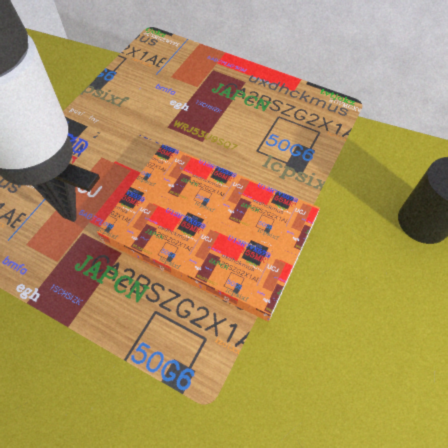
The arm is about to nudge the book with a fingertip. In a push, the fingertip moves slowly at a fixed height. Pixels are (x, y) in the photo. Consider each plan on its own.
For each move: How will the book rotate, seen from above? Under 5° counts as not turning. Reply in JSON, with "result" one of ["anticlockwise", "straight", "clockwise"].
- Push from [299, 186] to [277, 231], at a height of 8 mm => {"result": "clockwise"}
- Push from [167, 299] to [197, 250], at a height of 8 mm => {"result": "straight"}
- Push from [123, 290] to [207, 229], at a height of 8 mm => {"result": "straight"}
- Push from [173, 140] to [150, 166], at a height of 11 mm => {"result": "anticlockwise"}
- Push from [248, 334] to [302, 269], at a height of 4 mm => {"result": "anticlockwise"}
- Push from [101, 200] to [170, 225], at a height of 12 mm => {"result": "anticlockwise"}
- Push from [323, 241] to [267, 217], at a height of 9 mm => {"result": "anticlockwise"}
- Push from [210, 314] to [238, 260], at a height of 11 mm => {"result": "anticlockwise"}
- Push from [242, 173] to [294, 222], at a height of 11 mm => {"result": "clockwise"}
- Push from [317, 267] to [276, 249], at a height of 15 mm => {"result": "straight"}
